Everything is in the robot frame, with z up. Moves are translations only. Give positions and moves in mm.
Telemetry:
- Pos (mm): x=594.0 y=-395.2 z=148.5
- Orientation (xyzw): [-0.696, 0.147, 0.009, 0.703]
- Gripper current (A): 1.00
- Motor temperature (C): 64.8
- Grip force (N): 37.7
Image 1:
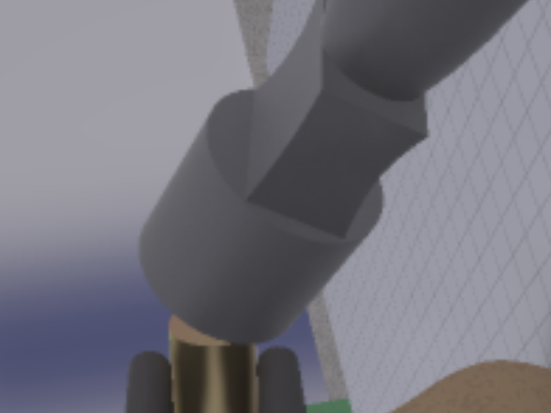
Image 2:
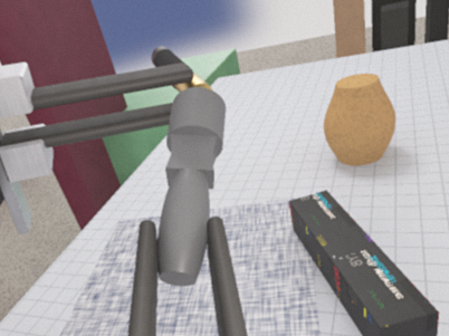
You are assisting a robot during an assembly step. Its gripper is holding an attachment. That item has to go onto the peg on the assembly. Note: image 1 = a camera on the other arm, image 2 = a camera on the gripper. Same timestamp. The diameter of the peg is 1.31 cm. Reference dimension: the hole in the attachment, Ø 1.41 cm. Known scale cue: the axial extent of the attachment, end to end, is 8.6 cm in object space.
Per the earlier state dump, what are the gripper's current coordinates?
x=594.0 y=-395.2 z=148.5
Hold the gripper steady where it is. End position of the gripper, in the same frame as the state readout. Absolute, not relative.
x=594.0 y=-395.2 z=148.5
